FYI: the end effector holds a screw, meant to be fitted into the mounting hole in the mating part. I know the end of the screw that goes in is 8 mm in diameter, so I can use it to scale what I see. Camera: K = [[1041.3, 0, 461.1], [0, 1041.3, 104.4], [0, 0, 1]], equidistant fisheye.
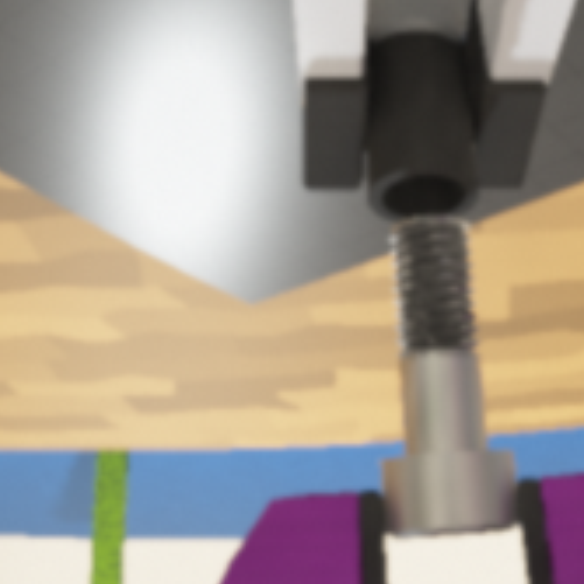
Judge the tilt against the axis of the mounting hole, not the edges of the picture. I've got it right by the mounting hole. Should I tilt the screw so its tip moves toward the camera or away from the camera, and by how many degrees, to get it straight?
Tip away from the camera, 13°
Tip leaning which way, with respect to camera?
Toward the camera.
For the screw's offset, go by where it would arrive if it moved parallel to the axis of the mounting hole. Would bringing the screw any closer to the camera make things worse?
No
